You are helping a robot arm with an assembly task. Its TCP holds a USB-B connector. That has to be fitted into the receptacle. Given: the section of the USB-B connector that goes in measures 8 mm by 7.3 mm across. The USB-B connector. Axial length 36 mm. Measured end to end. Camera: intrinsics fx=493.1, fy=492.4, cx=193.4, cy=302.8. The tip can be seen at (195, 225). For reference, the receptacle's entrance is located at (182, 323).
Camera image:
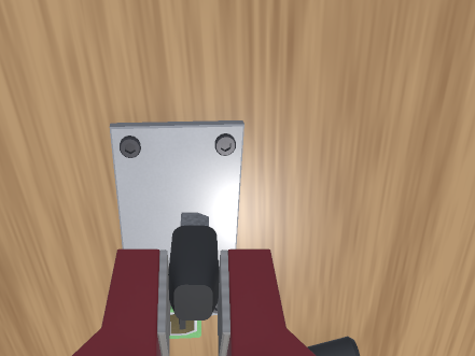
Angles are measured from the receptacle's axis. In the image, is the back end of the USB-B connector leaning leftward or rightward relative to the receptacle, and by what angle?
Leftward, 4°
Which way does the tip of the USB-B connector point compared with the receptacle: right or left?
Right
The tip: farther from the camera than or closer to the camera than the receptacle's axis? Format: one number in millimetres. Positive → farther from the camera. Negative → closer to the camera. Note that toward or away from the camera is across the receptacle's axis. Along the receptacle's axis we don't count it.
-40.2
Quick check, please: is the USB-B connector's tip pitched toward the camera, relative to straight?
No
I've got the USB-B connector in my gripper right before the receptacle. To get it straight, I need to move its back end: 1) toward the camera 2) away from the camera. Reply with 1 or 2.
2
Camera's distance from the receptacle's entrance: 16.4 cm
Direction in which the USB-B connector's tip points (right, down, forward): [0.01, -0.59, 0.81]
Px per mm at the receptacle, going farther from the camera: 2.3
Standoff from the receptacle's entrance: 6.1 mm
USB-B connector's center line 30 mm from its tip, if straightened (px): (204, 293)
